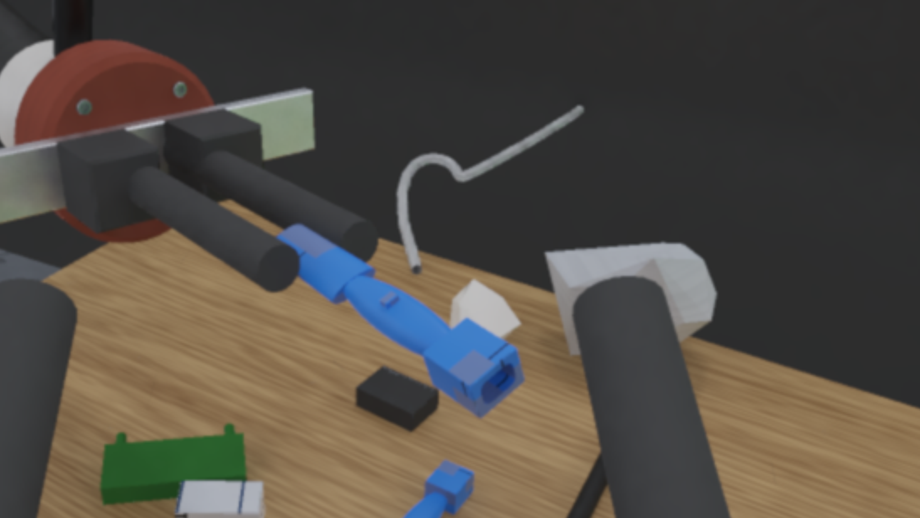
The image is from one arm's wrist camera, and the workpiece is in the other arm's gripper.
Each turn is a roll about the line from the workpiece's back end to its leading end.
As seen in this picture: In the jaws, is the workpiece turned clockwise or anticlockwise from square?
anticlockwise

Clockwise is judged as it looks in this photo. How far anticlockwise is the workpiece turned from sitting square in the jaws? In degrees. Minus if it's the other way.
22.1

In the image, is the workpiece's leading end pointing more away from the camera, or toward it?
toward

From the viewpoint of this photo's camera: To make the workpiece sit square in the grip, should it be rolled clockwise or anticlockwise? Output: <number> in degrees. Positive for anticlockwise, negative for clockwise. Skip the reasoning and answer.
-22.1

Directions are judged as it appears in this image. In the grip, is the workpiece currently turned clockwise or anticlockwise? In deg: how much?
anticlockwise, 22.1 degrees
